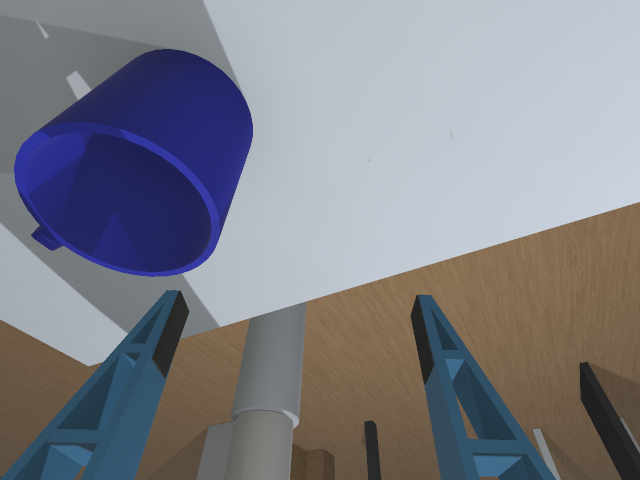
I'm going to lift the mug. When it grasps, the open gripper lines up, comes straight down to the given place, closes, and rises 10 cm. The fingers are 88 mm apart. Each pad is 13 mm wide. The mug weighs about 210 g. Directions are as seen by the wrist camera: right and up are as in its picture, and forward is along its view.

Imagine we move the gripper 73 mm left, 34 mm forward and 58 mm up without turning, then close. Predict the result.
It's held firmly, and lifts cleanly.

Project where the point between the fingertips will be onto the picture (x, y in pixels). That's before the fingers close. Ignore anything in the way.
(151, 171)

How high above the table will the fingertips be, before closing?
51 mm
